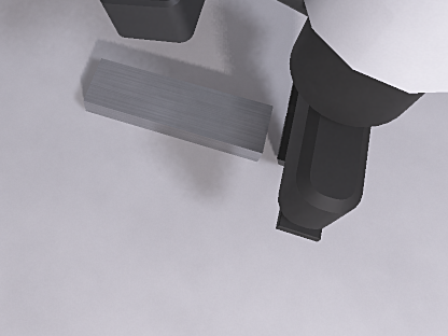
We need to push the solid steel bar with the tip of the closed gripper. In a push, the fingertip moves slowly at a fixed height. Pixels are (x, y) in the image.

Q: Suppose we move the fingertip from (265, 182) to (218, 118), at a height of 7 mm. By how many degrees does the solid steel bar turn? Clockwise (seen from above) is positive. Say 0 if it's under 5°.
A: -27
